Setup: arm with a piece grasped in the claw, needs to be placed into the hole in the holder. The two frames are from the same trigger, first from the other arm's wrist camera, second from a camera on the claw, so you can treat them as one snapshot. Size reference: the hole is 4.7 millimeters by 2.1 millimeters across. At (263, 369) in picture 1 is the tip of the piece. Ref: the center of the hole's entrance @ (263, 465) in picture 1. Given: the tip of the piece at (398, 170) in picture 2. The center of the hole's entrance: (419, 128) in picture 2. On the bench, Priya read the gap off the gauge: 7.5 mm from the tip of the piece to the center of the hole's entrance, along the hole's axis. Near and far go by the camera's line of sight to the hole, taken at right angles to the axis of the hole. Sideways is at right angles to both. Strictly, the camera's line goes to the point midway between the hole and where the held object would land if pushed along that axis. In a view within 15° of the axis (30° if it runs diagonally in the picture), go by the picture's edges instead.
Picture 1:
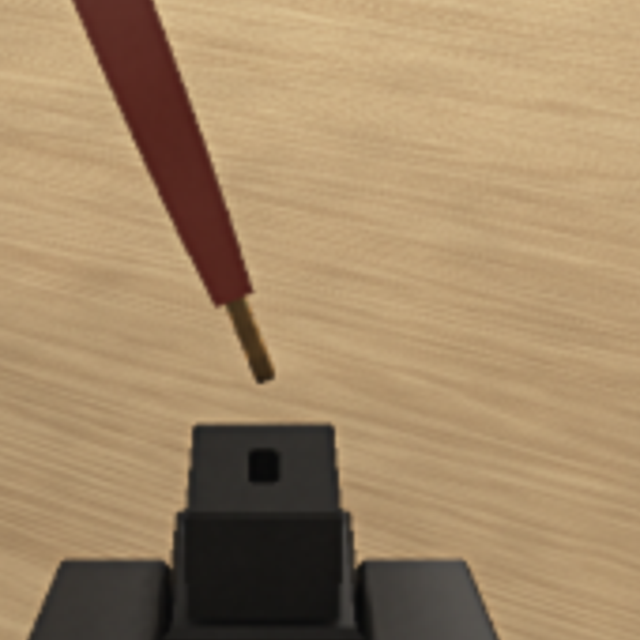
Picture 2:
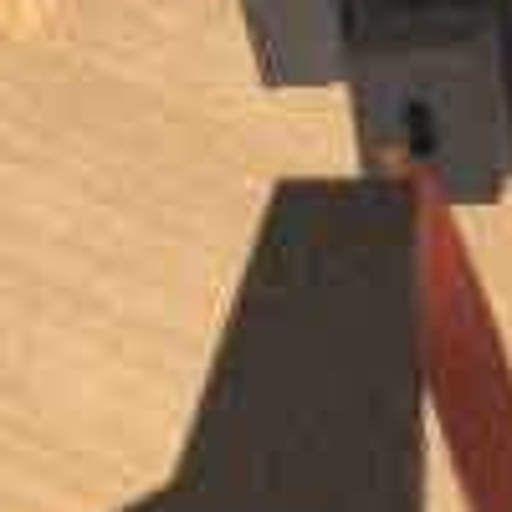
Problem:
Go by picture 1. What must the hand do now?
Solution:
Tilt the piece's rear end 19° right and 7° farther from the camera, pivoting on its tip. Twist it 9° clockwise, as seen from its rear end. Then slide it straight in.
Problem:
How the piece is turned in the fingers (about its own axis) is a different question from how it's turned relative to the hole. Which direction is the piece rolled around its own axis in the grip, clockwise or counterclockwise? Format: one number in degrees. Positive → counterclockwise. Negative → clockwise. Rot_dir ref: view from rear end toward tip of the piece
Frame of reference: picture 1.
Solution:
+16
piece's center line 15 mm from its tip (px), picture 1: (190, 188)
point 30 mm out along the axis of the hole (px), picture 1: (263, 58)
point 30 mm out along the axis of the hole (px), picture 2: (321, 325)
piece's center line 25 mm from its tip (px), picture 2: (436, 284)
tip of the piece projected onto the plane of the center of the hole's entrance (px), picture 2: (419, 128)
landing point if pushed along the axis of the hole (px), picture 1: (263, 465)
